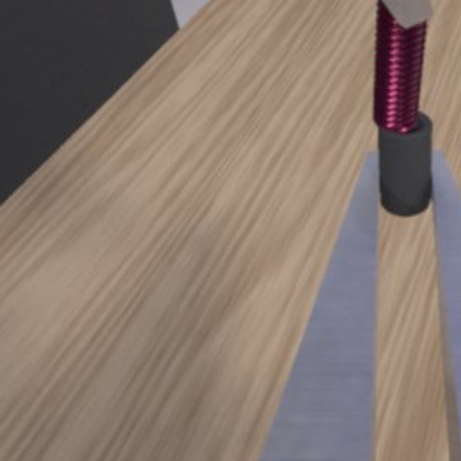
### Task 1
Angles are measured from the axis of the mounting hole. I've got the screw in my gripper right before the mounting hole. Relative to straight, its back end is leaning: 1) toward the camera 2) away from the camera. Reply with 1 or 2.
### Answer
1

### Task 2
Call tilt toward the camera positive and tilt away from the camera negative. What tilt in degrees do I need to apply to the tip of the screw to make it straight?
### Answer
+8°

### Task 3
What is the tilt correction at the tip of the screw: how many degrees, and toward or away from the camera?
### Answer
8° toward the camera

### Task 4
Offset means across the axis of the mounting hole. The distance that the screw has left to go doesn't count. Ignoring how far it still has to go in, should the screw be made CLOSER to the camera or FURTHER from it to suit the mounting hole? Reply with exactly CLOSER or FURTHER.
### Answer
FURTHER

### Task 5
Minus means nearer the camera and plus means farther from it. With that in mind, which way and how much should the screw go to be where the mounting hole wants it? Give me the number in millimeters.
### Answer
+33.2 mm

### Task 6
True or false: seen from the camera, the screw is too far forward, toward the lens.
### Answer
True

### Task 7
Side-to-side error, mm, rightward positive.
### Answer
-2.0 mm

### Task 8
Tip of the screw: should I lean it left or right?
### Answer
Right.
